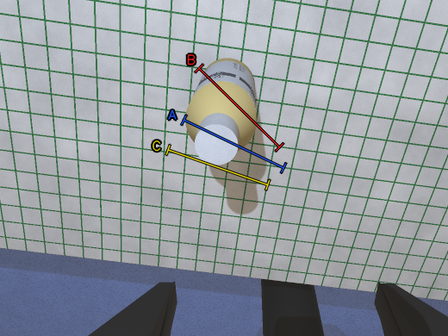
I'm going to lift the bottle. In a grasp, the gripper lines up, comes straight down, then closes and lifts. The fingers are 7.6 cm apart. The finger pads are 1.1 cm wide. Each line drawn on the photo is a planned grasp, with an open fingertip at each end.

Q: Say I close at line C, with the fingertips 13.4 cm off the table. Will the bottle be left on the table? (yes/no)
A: yes
